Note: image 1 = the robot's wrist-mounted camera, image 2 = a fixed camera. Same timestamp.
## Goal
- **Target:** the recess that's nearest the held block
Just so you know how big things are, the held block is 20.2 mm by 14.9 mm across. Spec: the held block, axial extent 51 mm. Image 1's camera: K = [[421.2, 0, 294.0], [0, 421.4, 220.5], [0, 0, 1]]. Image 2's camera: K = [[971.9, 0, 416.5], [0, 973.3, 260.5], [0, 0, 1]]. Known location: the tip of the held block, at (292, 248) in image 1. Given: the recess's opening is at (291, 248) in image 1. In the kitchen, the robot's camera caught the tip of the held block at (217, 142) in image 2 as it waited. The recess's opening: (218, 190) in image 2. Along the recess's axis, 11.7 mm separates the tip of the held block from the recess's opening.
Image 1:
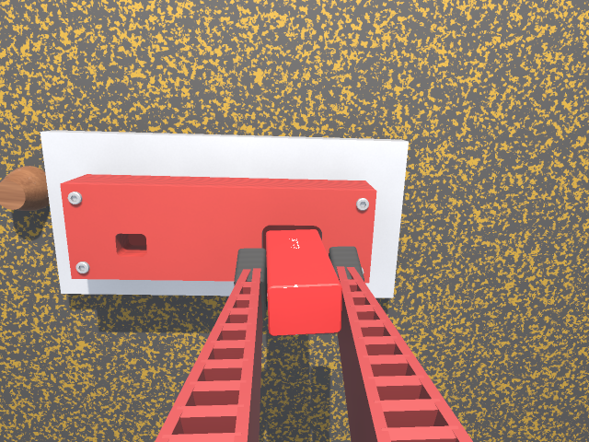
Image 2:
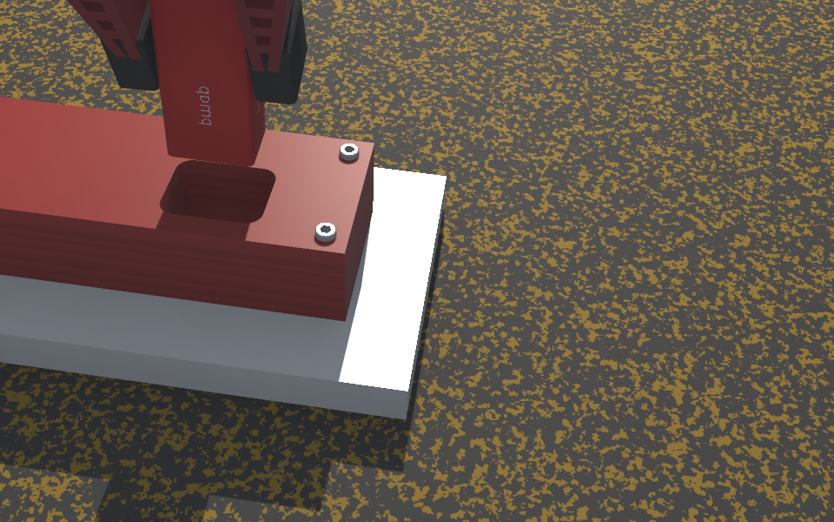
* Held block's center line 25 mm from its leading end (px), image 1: (297, 273)
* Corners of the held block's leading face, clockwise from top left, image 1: (265, 230), (318, 228), (317, 265), (266, 267)
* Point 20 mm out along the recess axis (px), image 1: (293, 265)
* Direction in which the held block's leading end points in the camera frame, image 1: [-0.07, -0.27, 0.96]
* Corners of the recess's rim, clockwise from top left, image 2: (180, 158), (279, 170), (259, 225), (155, 211)
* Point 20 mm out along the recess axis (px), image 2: (209, 124)
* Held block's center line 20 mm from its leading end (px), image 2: (212, 71)
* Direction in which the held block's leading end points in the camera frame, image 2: [-0.09, 0.69, 0.72]
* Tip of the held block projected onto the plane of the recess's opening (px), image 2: (222, 179)
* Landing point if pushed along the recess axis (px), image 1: (291, 239)

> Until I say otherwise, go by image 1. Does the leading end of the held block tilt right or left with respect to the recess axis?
Left

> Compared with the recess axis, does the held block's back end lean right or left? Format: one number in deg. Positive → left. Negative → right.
-3

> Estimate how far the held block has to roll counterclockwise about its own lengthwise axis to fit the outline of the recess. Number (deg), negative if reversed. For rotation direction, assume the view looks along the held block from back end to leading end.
-2

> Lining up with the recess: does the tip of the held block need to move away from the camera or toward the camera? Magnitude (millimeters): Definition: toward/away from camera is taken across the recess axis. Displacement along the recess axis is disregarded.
4 mm away

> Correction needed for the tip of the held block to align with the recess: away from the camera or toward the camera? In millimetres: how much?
4 mm away

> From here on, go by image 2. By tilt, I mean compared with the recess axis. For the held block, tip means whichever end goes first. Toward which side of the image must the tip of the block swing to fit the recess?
Right

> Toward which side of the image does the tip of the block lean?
Left
